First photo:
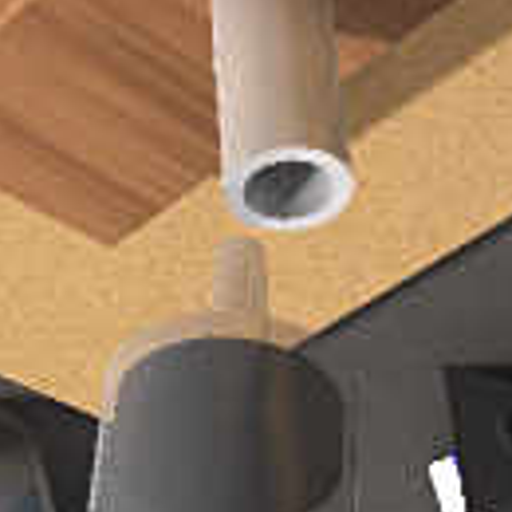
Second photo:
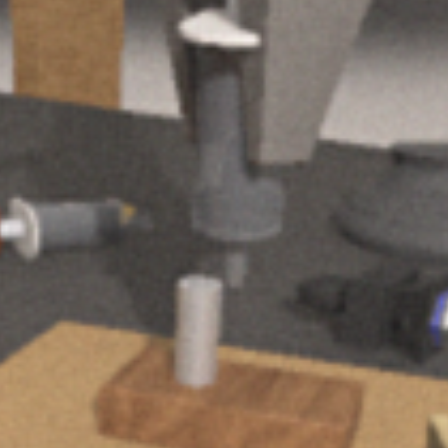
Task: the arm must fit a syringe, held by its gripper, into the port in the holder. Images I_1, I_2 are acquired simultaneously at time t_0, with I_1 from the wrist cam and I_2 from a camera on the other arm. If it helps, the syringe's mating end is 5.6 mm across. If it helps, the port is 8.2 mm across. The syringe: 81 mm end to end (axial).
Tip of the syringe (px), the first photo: [241, 251]
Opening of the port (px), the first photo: [288, 190]
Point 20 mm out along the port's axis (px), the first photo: [306, 380]
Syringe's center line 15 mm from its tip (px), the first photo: [232, 379]
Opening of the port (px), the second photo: [200, 283]
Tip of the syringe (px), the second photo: [234, 283]
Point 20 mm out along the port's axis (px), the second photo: [204, 208]
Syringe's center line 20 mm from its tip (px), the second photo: [238, 211]
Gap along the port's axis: 0 mm
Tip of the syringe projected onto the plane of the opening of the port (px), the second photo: [234, 285]
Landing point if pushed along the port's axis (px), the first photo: [241, 247]
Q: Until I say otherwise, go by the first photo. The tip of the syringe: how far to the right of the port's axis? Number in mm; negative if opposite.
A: -5
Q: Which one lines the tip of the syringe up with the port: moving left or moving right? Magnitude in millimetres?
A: Right, 5 mm
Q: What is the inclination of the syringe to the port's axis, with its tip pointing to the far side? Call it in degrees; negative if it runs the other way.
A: 6
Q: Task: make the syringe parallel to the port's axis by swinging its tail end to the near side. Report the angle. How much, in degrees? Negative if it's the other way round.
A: -6
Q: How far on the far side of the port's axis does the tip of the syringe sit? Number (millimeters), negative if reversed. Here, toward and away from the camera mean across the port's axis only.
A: 8
